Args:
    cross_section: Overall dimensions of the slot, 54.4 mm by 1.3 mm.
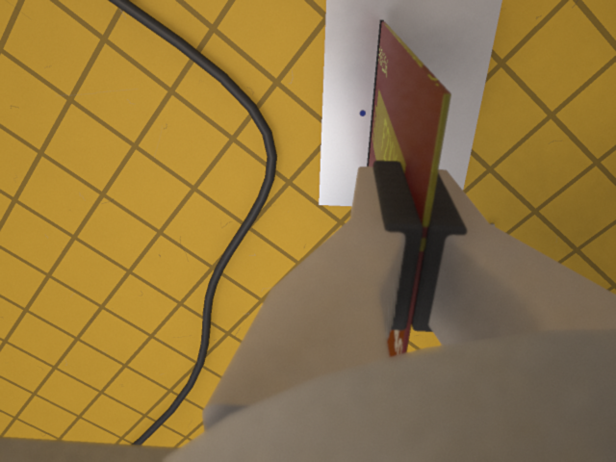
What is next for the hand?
It's lined up and straight, so slide it straight in.
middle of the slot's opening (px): (373, 113)
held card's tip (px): (374, 117)
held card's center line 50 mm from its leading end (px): (391, 181)
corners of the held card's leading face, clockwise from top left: (381, 27), (384, 27), (368, 192), (366, 192)
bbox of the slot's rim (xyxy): [364, 23, 383, 188]
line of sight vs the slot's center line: 16°
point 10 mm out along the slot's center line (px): (375, 122)
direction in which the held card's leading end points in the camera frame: [0.05, -0.49, 0.87]
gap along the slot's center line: 4.6 mm
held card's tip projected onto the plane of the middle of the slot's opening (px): (373, 112)
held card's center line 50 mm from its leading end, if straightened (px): (391, 182)
